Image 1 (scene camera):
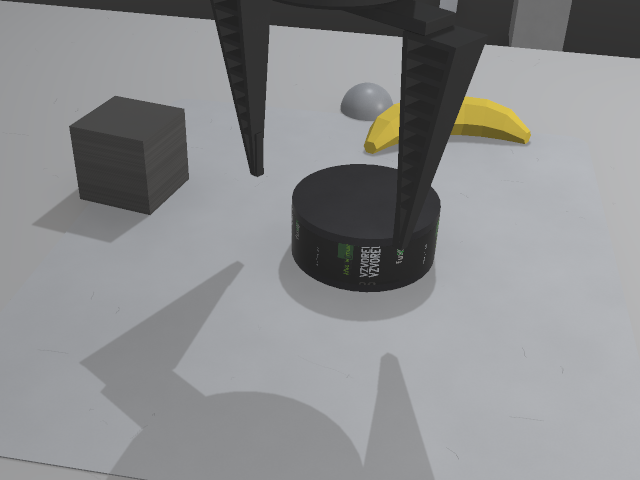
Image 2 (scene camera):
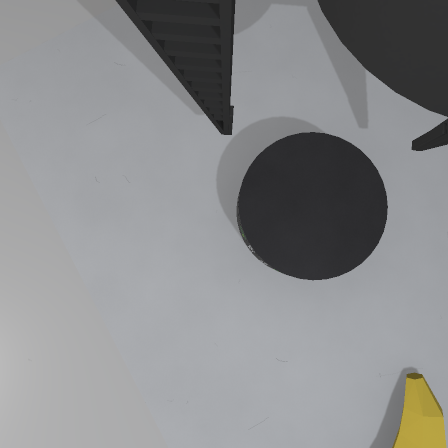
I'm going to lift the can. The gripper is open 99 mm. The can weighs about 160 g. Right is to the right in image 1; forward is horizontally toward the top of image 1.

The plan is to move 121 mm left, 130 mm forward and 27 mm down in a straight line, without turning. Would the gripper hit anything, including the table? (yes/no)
yes
